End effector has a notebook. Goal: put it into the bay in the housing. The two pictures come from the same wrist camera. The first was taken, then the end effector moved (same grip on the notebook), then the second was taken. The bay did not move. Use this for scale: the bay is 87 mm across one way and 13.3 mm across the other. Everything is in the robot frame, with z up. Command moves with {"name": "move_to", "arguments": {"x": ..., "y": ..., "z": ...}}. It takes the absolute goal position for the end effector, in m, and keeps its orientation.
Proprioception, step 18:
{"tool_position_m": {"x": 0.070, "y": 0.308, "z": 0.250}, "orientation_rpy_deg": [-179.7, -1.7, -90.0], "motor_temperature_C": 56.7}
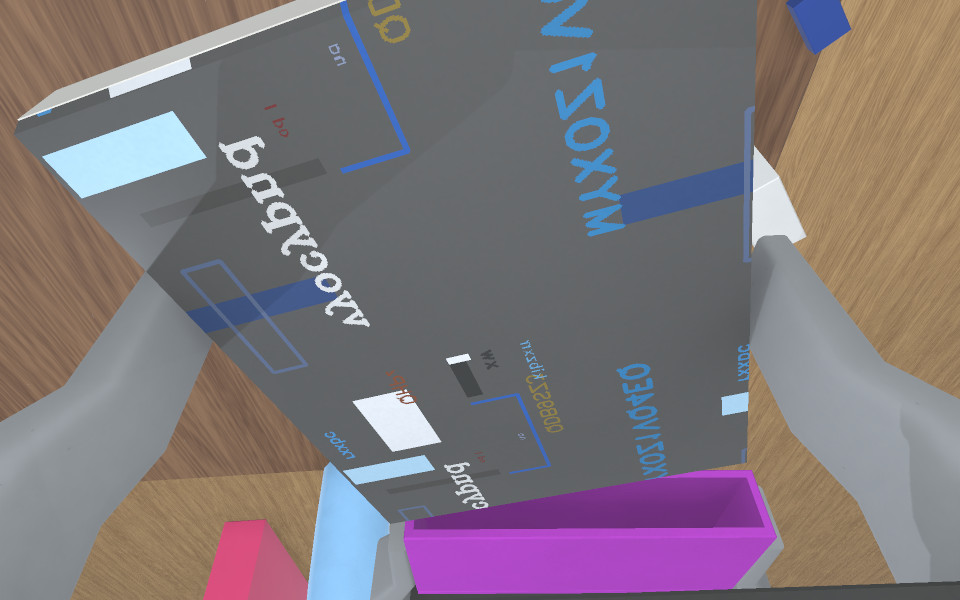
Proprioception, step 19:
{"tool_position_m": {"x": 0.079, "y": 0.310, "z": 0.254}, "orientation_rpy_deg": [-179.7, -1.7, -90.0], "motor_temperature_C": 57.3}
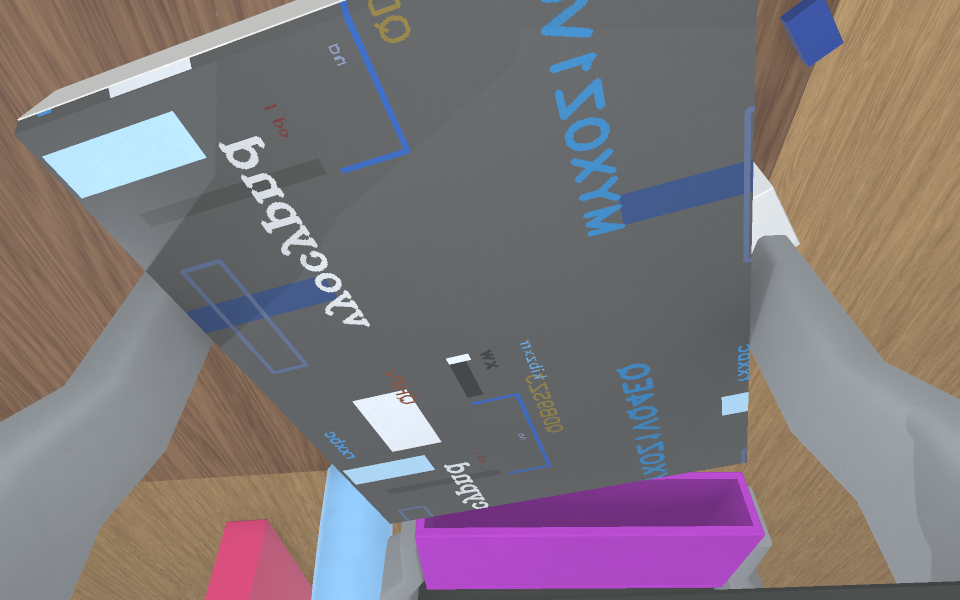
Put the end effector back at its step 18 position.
{"name": "move_to", "arguments": {"x": 0.070, "y": 0.308, "z": 0.250}}
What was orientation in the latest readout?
[-179.7, -1.7, -90.0]
